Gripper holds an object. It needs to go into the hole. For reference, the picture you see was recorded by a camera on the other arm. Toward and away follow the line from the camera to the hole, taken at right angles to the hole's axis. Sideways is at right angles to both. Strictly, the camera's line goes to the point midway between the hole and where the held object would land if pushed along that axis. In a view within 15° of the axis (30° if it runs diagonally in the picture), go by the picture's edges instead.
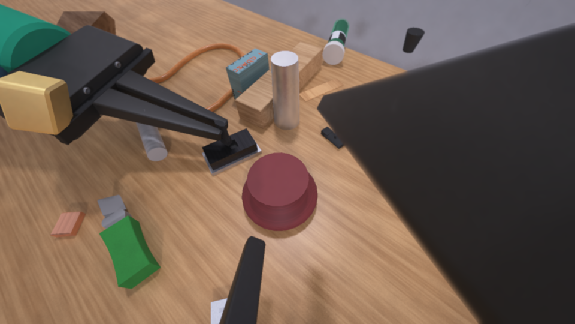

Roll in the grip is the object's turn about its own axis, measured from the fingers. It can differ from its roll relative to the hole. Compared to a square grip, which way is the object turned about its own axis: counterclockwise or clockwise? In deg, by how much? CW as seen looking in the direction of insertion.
Unclear from this view: probably between 20° clockwise and 14° counterclockwise. A closer look or another angle would help.

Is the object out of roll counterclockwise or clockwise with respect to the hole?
counterclockwise

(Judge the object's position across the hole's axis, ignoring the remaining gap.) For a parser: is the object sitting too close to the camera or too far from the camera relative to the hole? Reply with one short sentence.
It is too far from the camera.

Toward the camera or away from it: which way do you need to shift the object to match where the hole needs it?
Toward

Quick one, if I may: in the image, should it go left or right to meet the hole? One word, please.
right
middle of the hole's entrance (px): (233, 144)
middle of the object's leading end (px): (226, 142)
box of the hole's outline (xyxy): [227, 139, 238, 149]
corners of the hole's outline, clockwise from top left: (227, 142), (234, 139), (238, 146), (231, 149)
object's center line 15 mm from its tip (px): (223, 131)
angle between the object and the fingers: 77°
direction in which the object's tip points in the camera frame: [-0.01, 0.53, 0.85]
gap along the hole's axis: 2.0 mm
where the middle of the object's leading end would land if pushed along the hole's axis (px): (227, 144)
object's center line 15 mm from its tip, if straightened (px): (222, 131)
